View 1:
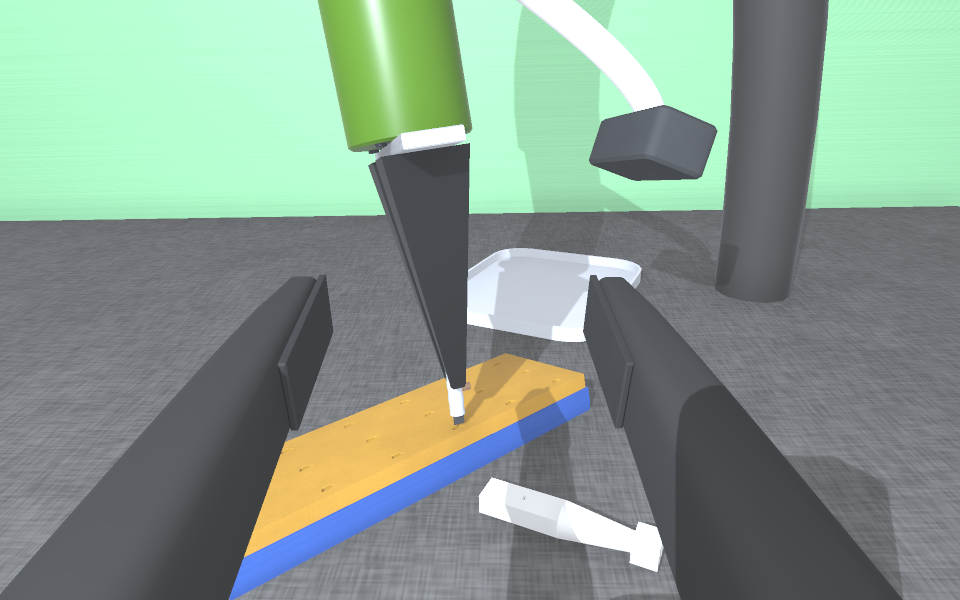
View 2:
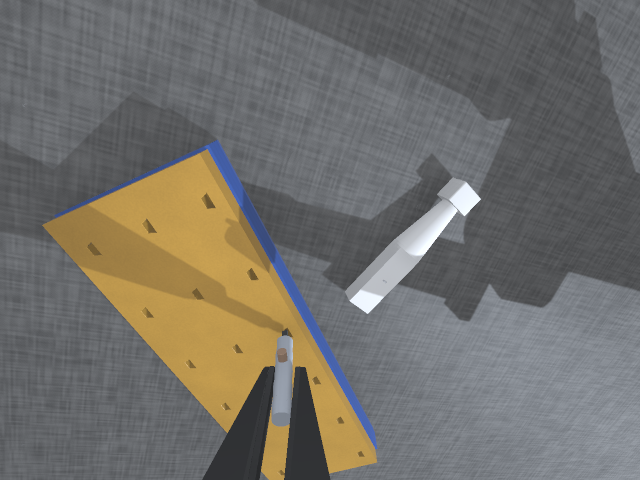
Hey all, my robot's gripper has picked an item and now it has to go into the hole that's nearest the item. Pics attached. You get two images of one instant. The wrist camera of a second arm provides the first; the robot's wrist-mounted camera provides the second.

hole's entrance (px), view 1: (457, 426)
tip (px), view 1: (458, 422)
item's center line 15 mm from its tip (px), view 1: (455, 395)
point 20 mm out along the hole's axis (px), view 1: (450, 389)
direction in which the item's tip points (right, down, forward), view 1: [0.09, 0.96, 0.28]
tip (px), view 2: (285, 334)
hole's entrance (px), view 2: (287, 333)
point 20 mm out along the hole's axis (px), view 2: (282, 369)
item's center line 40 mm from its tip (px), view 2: (281, 415)
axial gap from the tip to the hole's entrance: 2 mm
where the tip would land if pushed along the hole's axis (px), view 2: (285, 331)
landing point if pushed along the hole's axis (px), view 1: (459, 425)
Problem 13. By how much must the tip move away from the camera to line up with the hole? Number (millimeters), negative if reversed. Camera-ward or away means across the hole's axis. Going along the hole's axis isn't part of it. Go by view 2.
1
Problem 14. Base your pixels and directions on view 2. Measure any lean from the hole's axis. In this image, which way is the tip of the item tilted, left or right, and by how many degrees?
Left, 3 degrees
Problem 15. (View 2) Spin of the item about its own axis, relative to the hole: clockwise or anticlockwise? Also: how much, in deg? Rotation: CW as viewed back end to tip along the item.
clockwise, 19°
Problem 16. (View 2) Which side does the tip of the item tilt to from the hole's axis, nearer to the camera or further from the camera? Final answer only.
further
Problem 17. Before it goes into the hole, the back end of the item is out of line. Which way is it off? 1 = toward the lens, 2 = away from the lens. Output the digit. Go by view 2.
1
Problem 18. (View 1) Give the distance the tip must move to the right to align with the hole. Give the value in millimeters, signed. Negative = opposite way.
-1
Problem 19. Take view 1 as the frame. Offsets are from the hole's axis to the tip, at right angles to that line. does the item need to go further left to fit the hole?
yes
